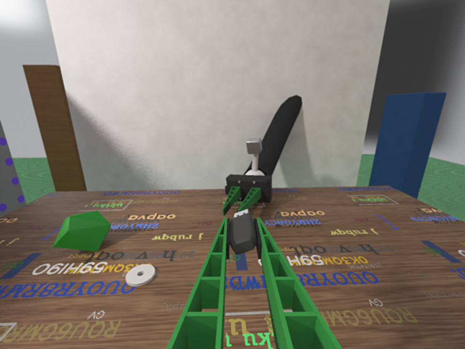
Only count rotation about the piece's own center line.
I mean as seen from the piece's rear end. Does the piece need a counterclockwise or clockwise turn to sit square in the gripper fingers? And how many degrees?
Clockwise, 22 degrees
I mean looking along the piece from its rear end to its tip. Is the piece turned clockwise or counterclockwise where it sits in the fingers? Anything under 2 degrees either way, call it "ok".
Counterclockwise
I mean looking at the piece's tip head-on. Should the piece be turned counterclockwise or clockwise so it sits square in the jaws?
Counterclockwise
